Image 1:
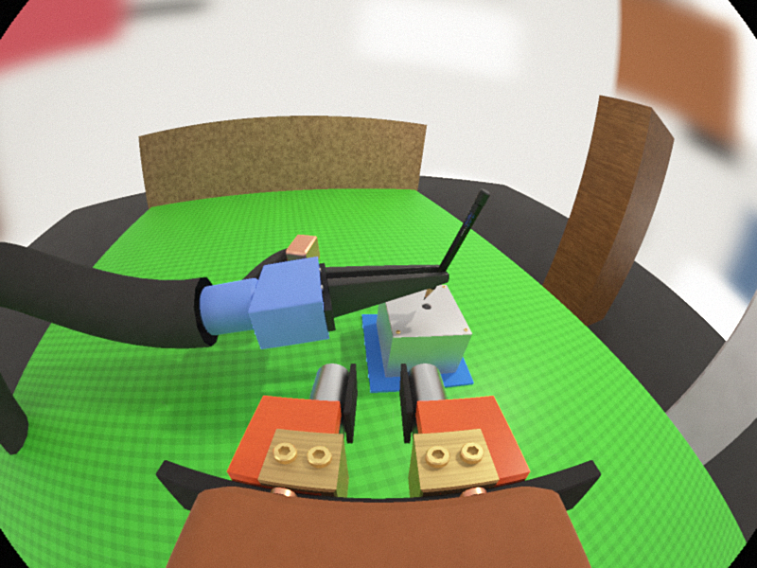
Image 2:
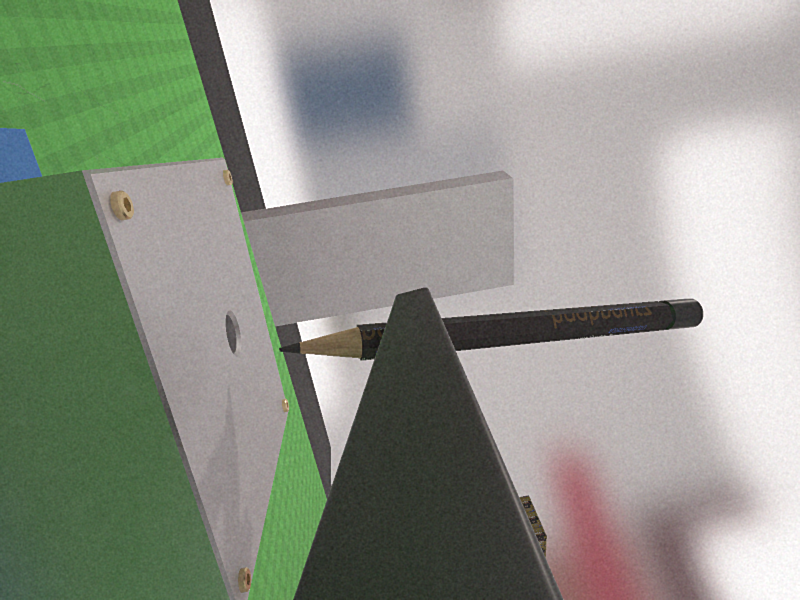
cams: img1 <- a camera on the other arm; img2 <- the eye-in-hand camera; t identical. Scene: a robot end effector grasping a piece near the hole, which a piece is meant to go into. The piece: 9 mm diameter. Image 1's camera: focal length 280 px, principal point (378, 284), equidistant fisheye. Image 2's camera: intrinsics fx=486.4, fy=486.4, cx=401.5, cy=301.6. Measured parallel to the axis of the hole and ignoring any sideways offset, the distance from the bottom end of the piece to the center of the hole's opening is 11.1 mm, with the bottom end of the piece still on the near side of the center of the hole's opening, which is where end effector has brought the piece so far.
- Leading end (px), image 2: (279, 349)
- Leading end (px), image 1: (423, 299)
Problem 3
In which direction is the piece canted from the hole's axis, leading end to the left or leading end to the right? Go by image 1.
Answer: Left
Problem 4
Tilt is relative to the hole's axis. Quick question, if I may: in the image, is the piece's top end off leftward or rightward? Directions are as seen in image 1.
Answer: It is off 14° rightward.
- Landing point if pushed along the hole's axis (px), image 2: (232, 358)
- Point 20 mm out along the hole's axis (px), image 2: (315, 319)
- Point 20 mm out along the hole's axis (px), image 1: (430, 290)
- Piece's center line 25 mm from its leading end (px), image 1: (434, 282)
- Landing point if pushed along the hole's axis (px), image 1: (421, 308)
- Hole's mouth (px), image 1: (426, 306)
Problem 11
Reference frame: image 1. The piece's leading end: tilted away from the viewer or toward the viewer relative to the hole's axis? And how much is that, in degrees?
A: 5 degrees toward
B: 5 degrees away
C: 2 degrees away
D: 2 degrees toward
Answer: B
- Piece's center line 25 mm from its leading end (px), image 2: (382, 340)
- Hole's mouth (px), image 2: (233, 333)
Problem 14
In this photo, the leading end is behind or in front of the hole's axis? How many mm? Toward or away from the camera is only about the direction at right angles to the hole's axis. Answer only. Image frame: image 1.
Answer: 5.9 mm in front
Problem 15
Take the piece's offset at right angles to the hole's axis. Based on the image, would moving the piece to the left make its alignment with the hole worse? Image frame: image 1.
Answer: Yes
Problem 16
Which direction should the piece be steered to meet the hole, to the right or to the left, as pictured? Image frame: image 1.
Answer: It should be steered to the right.
